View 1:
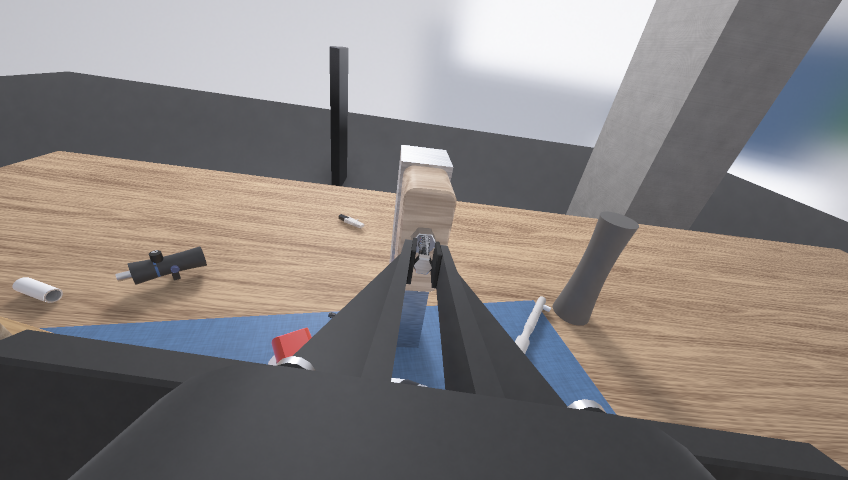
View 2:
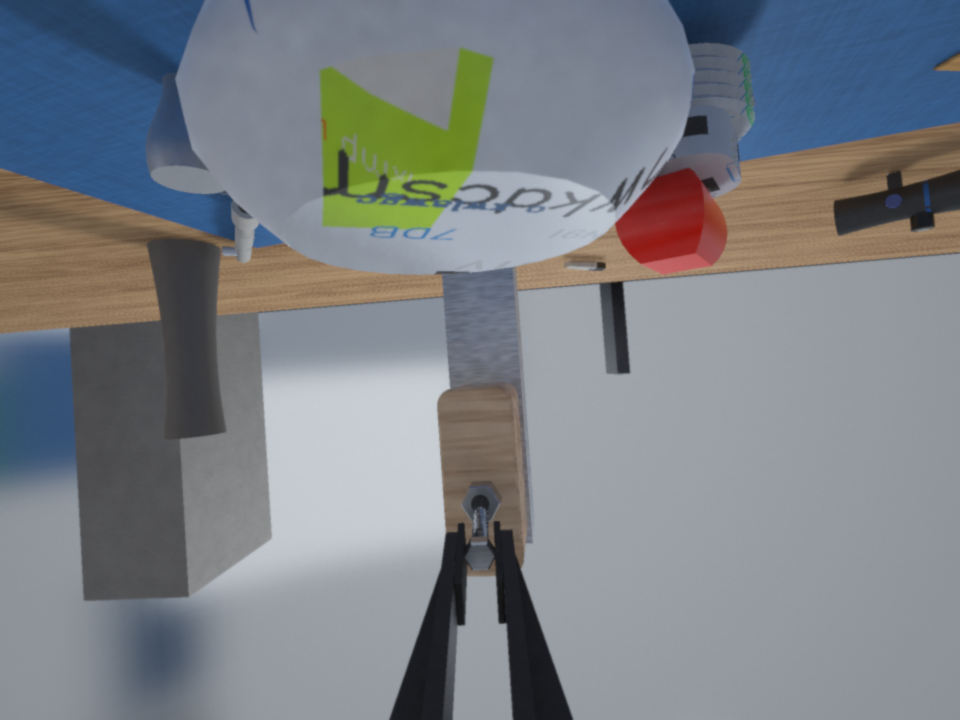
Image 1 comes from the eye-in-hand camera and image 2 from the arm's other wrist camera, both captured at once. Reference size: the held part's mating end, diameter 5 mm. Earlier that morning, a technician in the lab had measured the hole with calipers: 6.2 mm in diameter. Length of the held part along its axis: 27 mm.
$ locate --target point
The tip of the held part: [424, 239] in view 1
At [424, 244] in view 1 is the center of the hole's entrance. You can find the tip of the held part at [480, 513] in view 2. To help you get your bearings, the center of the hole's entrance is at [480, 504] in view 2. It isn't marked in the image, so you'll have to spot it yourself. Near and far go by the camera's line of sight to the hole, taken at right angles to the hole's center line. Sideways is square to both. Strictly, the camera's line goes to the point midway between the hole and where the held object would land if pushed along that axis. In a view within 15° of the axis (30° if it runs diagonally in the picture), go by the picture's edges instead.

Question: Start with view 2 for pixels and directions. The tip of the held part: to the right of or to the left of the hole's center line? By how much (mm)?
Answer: Right, 1.4 mm

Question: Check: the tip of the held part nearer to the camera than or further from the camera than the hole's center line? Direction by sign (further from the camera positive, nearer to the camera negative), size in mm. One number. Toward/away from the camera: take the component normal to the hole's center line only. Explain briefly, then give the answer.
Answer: View 2: tip at [480, 513], hole at [480, 504]
View 1: tip at [424, 239], hole at [424, 244]
Let g be the gap along the axis, d the offset away from view 2's camera, and s the offset to the right in view 2
s ≈ 1.4 mm
In view 2 it looks 2.7 mm out along the axis: 0.32 g + 0.95 d - 0.01 s = 2.7
In view 1 it looks -2.2 mm out along the axis: 0.55 g - 0.63 d - 0.55 s = -2.2
Solving: g = 0.5 mm, d = 2.7 mm
So: 2.7

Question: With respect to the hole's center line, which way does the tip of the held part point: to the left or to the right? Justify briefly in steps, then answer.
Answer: Tip at [480, 513]
20 mm back along its center line: [480, 544]
If it were straight, that would be at [471, 536]
The difference has a component of 10.9 px to the right
At about 3.58 px/mm, that's 10.9 / 3.58 = 3.0 mm
Its rear end leans asin(3.0 / 20) = 9° that way, so its tip points to the left
So: Left

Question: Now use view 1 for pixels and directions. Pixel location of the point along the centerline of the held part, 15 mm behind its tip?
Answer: [423, 253]

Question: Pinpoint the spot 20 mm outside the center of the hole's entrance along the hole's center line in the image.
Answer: [426, 268]

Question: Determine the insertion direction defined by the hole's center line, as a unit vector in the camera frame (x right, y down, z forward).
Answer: [-0.07, -0.53, 0.85]

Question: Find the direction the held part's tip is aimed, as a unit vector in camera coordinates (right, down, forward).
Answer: [0.03, -0.42, 0.91]

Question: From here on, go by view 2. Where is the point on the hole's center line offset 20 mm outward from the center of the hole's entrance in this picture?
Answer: [470, 525]

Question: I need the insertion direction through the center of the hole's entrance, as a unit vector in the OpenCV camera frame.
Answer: [0.14, 0.01, 0.99]

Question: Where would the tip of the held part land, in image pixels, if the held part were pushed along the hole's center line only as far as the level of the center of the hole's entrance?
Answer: [480, 513]

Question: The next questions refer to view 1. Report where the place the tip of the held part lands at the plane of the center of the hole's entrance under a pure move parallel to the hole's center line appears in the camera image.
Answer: [424, 239]

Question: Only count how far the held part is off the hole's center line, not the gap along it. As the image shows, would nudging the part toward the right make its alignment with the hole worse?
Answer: Yes
